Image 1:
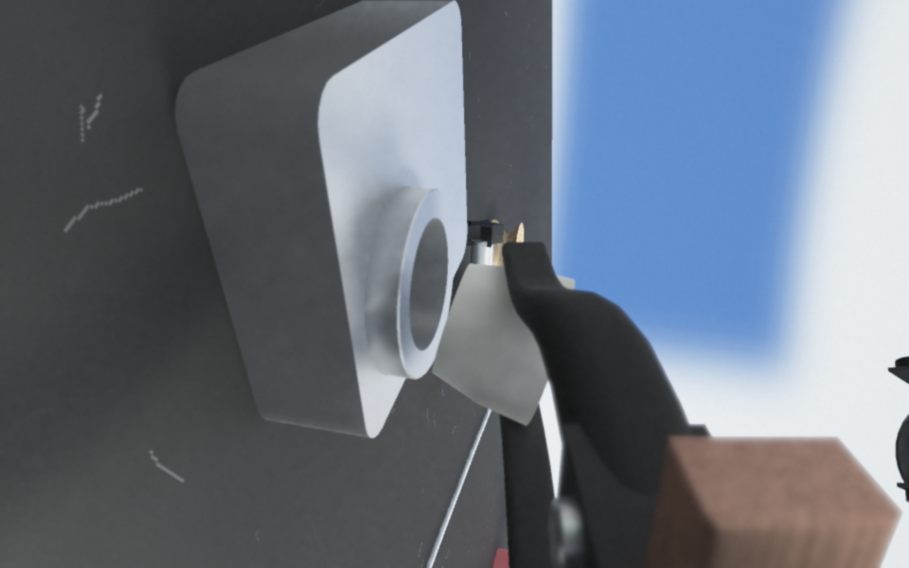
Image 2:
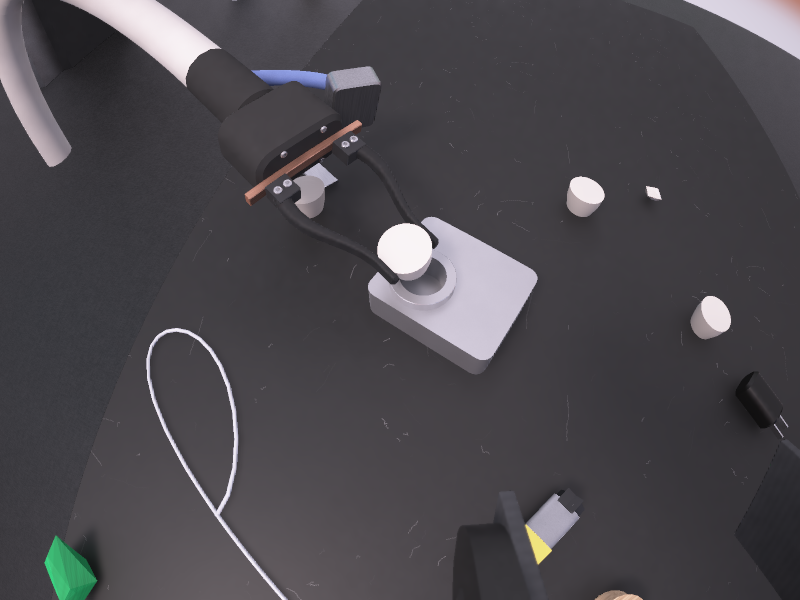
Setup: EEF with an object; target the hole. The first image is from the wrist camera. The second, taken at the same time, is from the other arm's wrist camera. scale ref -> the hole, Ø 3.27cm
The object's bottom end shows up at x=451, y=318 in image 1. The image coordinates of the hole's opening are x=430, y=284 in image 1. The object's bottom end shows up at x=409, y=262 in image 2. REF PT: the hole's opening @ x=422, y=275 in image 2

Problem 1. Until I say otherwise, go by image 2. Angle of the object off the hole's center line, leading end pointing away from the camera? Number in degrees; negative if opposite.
13
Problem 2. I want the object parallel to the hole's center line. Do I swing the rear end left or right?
Right
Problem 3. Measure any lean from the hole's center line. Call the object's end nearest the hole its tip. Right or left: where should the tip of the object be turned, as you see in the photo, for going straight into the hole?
left
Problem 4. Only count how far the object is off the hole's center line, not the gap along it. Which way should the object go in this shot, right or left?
It should go right.
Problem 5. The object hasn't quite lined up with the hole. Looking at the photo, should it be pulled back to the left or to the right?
It should be pulled back to the right.
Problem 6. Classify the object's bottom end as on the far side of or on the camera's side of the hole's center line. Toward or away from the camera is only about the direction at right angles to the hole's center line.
Far side
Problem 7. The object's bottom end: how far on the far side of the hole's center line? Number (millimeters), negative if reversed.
4.3
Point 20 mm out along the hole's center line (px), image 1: x=511, y=293
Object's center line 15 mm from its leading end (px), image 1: x=514, y=339
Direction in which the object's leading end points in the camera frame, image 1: [-0.94, -0.32, 0.09]
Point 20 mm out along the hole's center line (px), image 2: x=424, y=258
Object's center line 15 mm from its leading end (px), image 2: x=406, y=253
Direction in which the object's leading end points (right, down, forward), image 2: [0.14, 0.30, 0.94]
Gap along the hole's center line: 8.1 mm
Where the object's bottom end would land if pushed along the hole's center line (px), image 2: x=408, y=268
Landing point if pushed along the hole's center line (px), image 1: x=418, y=313
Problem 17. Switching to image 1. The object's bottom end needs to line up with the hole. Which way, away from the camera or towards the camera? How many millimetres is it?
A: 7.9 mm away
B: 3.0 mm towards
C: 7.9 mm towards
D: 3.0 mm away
A
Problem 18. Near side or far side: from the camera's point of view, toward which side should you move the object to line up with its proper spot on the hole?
Far side
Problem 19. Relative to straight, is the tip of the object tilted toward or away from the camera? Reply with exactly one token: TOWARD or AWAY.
TOWARD
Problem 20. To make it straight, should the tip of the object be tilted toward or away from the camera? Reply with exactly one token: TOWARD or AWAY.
AWAY
